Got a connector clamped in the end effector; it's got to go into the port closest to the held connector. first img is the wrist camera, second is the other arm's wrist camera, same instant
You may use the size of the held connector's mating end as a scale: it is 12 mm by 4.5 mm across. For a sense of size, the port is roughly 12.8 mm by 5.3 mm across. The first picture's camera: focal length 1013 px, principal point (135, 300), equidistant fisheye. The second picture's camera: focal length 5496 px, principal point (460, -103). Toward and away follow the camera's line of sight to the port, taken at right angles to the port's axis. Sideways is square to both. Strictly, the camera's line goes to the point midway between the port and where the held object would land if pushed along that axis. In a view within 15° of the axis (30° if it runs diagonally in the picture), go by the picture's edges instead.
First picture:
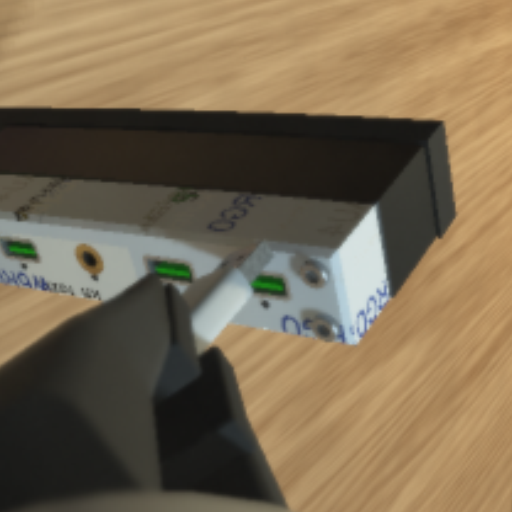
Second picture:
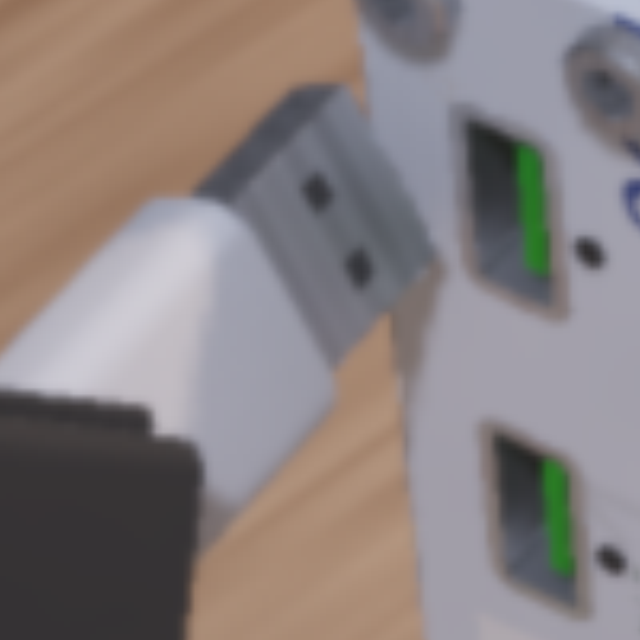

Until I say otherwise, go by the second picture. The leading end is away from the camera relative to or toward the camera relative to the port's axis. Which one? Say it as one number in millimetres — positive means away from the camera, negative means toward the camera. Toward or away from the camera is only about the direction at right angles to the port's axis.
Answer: +4.4
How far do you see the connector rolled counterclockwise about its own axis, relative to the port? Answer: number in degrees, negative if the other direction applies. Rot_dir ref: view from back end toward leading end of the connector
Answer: +27
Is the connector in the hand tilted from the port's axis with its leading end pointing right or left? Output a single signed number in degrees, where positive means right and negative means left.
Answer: -1
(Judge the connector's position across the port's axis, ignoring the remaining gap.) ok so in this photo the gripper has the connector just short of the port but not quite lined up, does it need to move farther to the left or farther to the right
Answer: farther to the right
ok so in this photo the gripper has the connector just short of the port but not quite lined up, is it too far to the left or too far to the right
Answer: too far to the left
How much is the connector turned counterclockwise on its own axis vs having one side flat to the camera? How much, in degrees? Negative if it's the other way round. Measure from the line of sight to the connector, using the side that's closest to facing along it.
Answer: -31
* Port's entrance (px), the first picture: (261, 283)
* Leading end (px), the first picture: (251, 254)
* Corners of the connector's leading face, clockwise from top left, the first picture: (227, 254), (263, 238), (275, 255), (239, 270)
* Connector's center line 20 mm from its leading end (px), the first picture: (203, 308)
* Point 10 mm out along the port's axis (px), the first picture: (238, 309)
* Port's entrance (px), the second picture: (510, 213)
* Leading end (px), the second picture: (368, 167)
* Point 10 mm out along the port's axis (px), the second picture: (405, 325)
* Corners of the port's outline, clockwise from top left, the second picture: (463, 113), (542, 148), (555, 311), (478, 276)
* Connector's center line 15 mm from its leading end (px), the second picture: (212, 336)
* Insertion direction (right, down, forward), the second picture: [0.57, -0.57, 0.58]
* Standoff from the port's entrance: 1.4 mm
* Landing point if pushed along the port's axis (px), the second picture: (383, 152)
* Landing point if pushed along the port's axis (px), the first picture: (254, 251)
